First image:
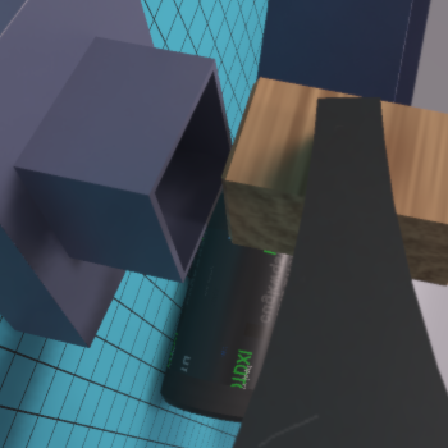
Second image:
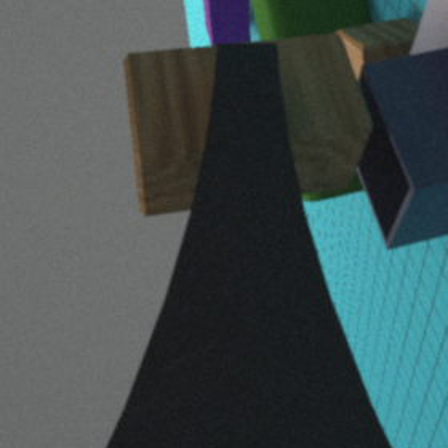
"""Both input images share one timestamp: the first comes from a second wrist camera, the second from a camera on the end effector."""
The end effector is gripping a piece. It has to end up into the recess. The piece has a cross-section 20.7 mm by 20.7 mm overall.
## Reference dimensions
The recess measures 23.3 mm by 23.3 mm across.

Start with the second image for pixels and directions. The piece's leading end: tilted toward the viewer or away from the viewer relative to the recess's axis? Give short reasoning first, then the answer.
If it were straight, the piece would be seen about 74° from end-on
It's seen about 72° from end-on
Its rear end leans 74 - 72 = 2° toward the viewer, so its leading end points away from the viewer
So: Away

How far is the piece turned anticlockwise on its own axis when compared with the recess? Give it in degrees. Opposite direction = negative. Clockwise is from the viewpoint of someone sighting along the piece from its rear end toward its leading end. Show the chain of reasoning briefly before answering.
Across its leading end, its midline runs from [334, 72] to [361, 155]
Matched to the recess, that would run from [334, 71] to [361, 155]
So it's rolled about 1° anticlockwise
So: 1

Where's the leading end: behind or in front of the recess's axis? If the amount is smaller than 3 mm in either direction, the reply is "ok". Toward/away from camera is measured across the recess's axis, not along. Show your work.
The second image: leading end at [347, 111], recess at [374, 160]
The first image: leading end at [240, 161], recess at [198, 173]
Let g be the gap along the axis, d the offset away from the second image's camera, and s the offset downward in the second image
s ≈ -9.8 mm
In the second image it looks 2.8 mm out along the axis: 0.96 g + 0.29 d + 0.01 s = 2.8
In the first image it looks -3.5 mm across the axis (down is positive): -0.86 d + 0.5 s = -3.5
Solving: g = 3.5 mm, d = -1.6 mm
So: ok

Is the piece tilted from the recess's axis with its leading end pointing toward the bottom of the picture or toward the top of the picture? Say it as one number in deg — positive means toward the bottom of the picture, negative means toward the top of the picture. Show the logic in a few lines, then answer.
Leading end at [347, 111]
30 mm back along its center line: [184, 131]
If it were straight, that would be at [186, 146]
The difference has a component of 14.9 px toward the top of the picture
At about 5.65 px/mm, that's 14.9 / 5.65 = 2.6 mm
Its rear end leans asin(2.6 / 30) = 5° that way, so its leading end points toward the bottom of the picture
So: 5

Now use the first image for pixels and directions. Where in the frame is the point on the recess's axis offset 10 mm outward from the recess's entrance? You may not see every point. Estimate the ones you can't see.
[259, 186]

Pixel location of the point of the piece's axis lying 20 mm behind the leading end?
[356, 184]

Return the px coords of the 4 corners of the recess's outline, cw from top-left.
[213, 70], [232, 159], [184, 273], [154, 192]

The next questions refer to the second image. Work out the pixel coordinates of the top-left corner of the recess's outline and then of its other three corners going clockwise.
[362, 74], [410, 186], [386, 241], [347, 139]

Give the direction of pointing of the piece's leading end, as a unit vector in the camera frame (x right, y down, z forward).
[0.98, -0.11, 0.18]

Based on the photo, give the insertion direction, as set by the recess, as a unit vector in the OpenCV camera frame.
[0.97, -0.20, 0.15]

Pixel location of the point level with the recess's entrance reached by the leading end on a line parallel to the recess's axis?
[365, 108]

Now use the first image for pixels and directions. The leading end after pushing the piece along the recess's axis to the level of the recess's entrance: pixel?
[220, 157]

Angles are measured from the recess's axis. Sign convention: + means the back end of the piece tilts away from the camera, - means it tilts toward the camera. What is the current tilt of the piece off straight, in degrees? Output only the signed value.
+6

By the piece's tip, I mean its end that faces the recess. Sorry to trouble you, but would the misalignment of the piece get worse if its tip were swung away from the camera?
No
